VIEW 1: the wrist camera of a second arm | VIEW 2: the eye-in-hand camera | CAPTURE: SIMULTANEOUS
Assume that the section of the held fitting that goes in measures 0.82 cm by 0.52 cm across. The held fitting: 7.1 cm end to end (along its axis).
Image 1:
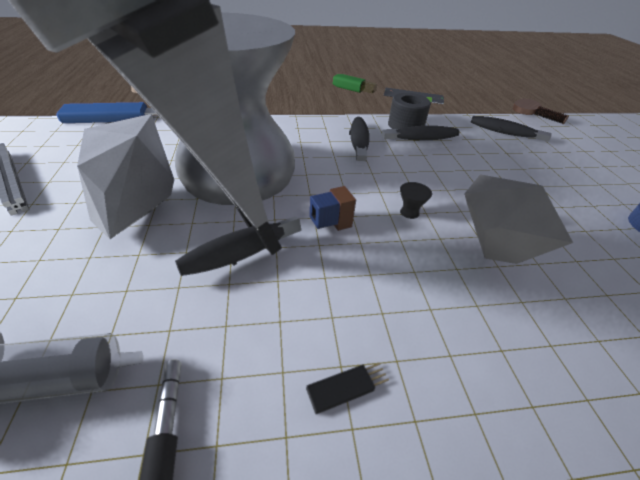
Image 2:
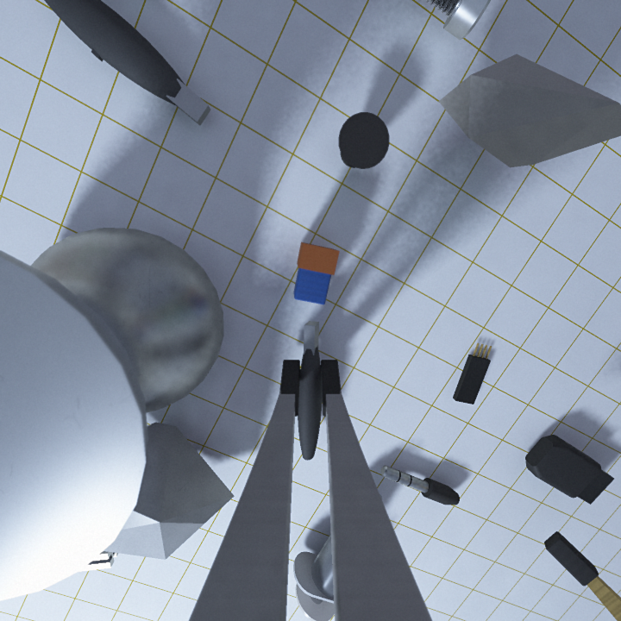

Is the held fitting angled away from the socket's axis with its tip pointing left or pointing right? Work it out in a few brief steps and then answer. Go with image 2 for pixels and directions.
Tip at [311, 323]
50 mm back along its center line: [309, 418]
If it were straight, that would be at [291, 415]
The difference has a component of 17.8 px right
At about 1.96 px/mm, that's 17.8 / 1.96 = 9.1 mm
Its tail end leans asin(9.1 / 50) = 10° that way, so its tip points left
So: Left
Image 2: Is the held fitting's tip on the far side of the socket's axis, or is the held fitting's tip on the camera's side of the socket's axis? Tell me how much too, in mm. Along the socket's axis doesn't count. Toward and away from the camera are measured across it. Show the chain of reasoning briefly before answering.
Image 2: tip at [311, 323], socket at [308, 298]
Image 1: tip at [298, 223], socket at [313, 212]
Let g be the gap along the axis, d the offset away from image 2's camera, and s the offset to the right in image 2
s ≈ 4.0 mm
In image 2 it looks 11.2 mm out along the axis: 0.98 g - 0.18 d = 11.2
In image 1 it looks 4.0 mm across the axis (down is positive): 0.82 d + 0.57 s = 4.0
Solving: g = 11.8 mm, d = 2.1 mm
So: 2.1 mm to the far side
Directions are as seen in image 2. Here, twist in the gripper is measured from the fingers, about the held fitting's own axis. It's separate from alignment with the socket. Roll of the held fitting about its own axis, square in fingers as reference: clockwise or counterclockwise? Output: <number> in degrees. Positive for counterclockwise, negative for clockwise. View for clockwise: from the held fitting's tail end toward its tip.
16
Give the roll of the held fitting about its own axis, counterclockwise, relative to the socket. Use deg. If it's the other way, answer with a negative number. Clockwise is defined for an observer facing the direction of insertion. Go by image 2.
20
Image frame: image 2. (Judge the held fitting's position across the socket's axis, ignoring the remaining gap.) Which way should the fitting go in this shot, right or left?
It should go left.
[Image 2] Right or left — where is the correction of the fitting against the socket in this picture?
Left
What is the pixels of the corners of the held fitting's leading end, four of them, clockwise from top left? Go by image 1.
[295, 216], [299, 218], [301, 230], [297, 228]
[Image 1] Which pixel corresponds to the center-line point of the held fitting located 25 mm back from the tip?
[260, 237]
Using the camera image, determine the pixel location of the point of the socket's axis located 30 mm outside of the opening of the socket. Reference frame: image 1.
[266, 224]
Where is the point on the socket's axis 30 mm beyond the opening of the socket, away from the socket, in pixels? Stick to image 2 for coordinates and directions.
[295, 358]
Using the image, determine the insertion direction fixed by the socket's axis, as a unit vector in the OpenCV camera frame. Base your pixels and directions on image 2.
[0.20, -0.96, -0.21]
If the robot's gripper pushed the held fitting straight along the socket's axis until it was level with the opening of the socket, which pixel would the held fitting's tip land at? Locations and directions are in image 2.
[316, 299]
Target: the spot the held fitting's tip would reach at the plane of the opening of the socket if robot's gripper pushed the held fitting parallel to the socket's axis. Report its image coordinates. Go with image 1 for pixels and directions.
[316, 218]
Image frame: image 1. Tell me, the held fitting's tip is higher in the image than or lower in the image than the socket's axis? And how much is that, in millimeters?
4.0 mm lower
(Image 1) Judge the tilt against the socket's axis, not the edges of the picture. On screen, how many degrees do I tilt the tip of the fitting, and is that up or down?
6°, down
